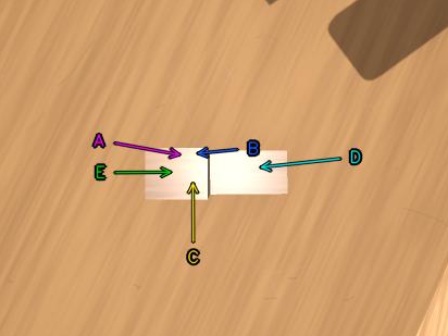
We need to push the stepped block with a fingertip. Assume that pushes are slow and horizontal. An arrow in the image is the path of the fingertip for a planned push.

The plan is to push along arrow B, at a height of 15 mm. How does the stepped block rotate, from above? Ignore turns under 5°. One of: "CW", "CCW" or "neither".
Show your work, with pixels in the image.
The push goes from (237, 149) to (198, 153).
In the image, it goes mostly left.
The center of mass is at (197, 172).
The push's line passes above the center of mass.
Pushing left, above the center of mass, turns it counterclockwise.
Answer: CCW
